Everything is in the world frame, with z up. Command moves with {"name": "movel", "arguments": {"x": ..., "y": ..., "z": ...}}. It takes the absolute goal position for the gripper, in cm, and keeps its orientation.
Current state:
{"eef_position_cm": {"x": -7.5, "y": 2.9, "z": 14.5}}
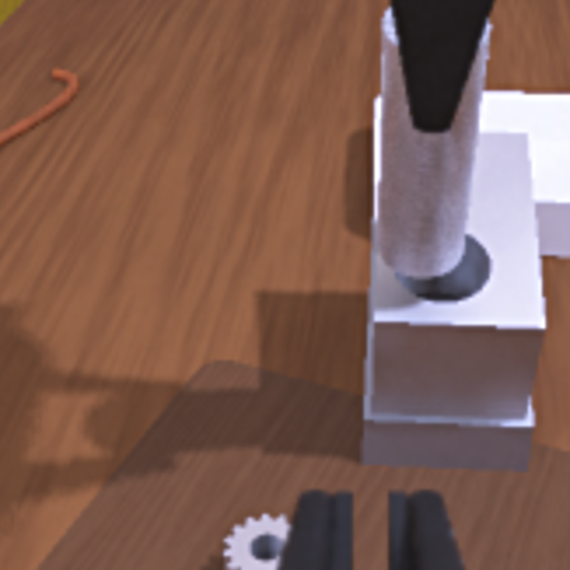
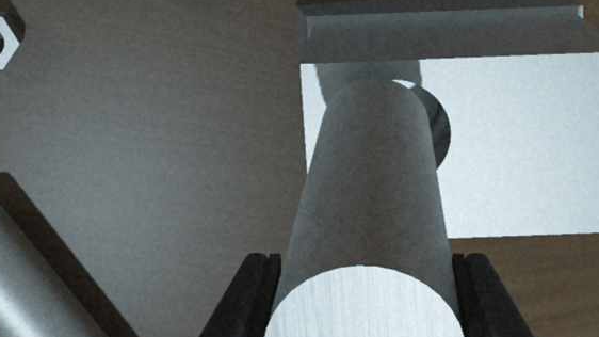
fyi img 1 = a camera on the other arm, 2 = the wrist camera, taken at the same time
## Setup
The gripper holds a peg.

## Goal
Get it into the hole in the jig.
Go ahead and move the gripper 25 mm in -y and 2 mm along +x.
{"name": "movel", "arguments": {"x": -7.3, "y": 0.4, "z": 14.5}}
